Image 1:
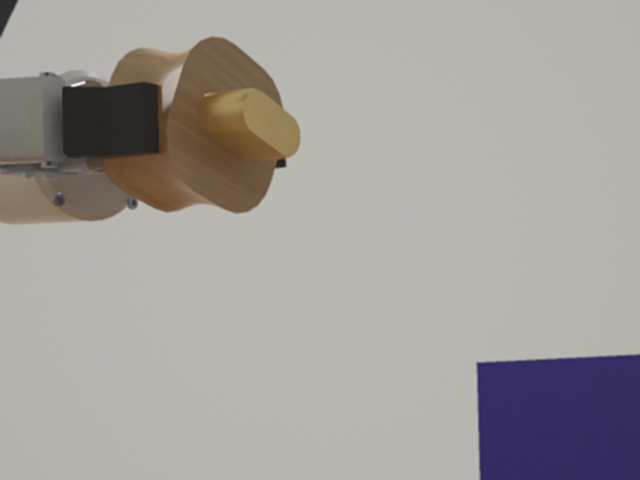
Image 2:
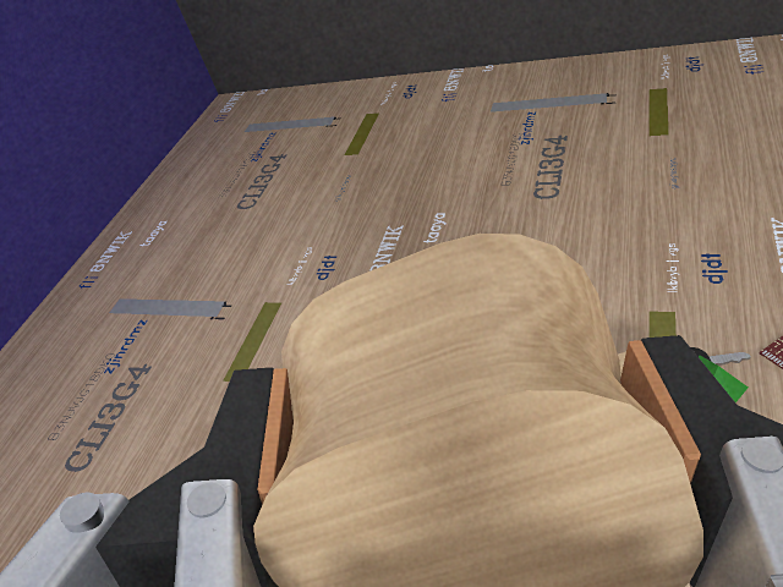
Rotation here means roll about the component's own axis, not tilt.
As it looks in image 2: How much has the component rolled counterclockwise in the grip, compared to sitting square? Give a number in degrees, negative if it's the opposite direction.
20

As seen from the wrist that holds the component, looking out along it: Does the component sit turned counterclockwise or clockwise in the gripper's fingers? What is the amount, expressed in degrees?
counterclockwise, 20 degrees
